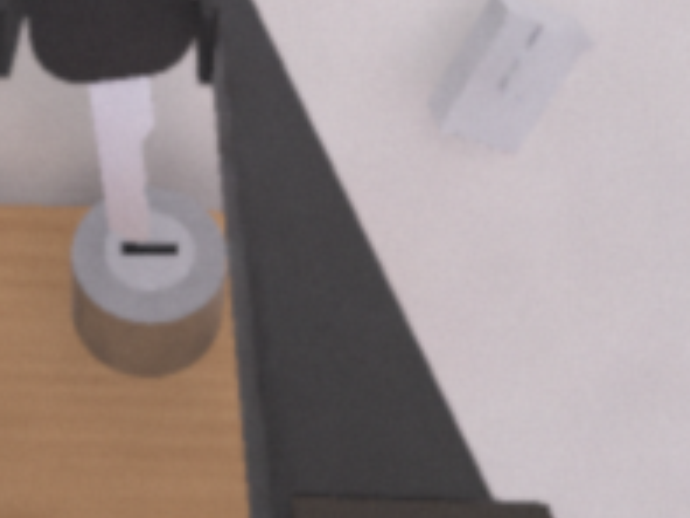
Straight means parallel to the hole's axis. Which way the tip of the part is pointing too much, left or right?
It points too much to the right.
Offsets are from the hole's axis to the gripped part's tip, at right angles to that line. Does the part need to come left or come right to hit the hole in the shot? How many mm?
Right, 1.5 mm
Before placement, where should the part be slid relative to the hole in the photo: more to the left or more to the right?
It should be slid more to the right.
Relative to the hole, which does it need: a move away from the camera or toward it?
away
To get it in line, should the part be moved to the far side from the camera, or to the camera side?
To the far side from the camera, 8.5 mm.
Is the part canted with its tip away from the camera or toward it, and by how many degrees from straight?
Tip toward the camera, 7°
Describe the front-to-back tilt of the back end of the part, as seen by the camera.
Leaning away from the camera
